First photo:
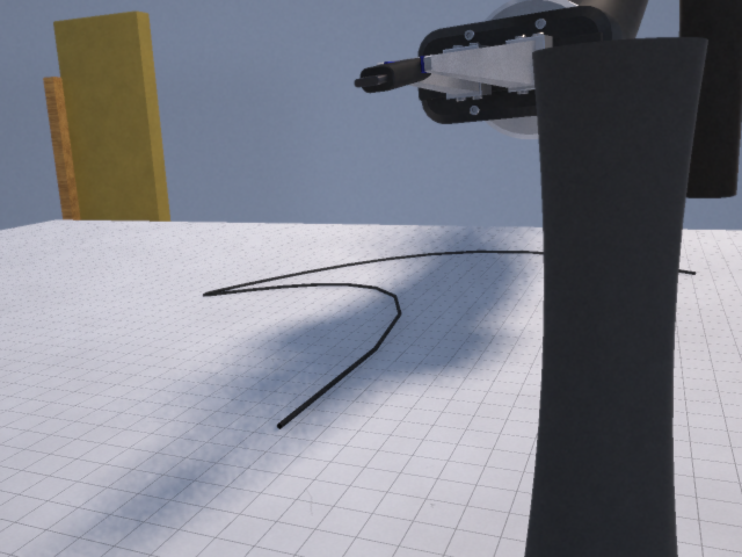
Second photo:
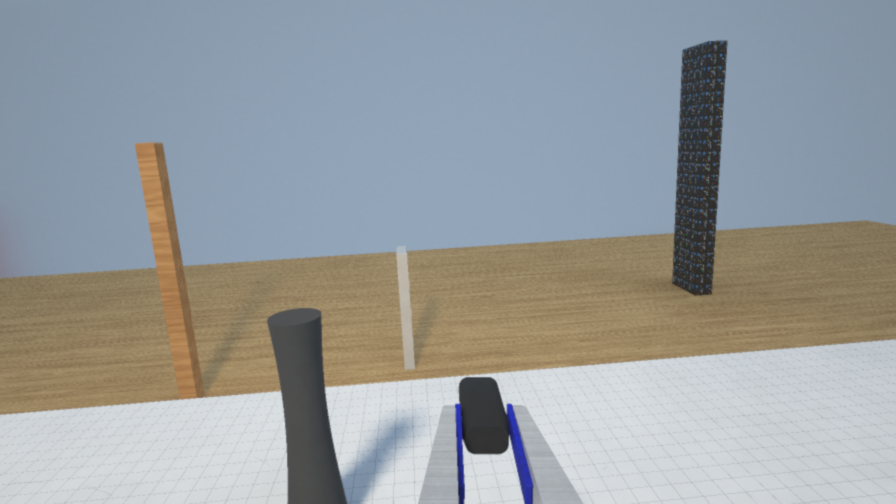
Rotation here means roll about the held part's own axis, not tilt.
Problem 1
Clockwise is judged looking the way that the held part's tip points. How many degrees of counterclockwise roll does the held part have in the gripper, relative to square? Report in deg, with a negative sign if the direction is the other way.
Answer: 0
